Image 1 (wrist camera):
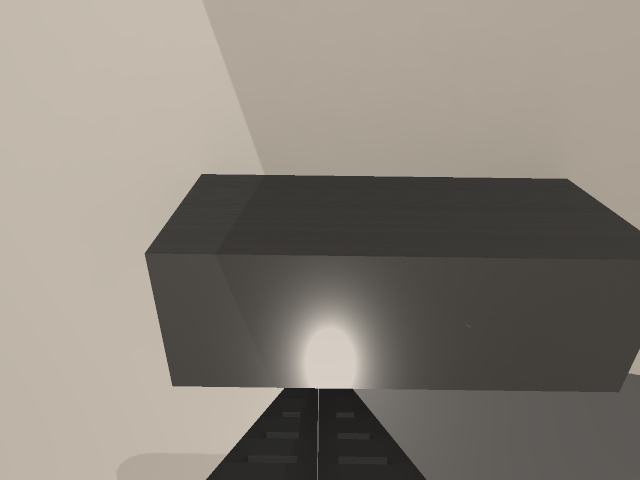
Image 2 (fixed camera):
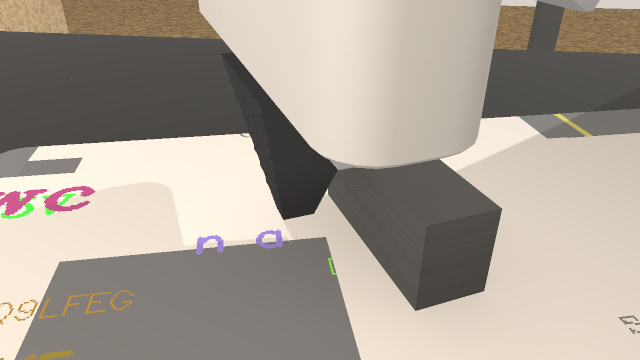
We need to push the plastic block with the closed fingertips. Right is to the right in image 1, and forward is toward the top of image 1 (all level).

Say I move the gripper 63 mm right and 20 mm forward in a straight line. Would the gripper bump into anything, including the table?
Yes
